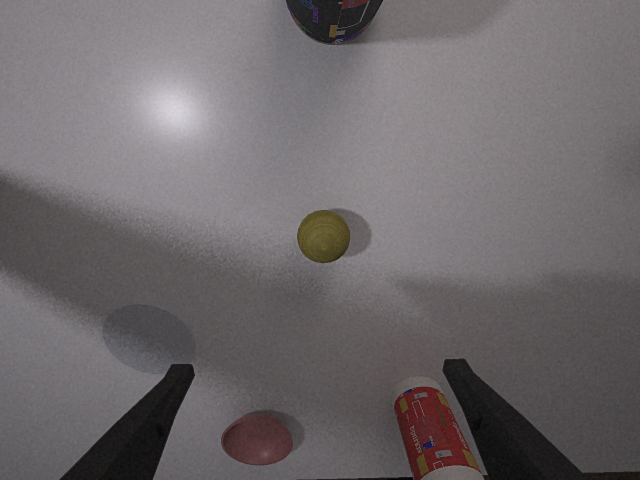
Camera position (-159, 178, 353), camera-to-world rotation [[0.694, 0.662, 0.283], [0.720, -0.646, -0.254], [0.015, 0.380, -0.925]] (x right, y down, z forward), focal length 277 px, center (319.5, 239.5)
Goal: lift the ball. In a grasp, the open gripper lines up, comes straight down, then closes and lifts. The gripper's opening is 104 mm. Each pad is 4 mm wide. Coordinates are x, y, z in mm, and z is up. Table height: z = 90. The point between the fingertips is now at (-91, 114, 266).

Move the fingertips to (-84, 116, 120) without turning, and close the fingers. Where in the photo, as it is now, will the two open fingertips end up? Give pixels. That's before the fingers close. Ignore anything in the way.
(267, 241) and (381, 239)

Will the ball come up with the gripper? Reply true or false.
true
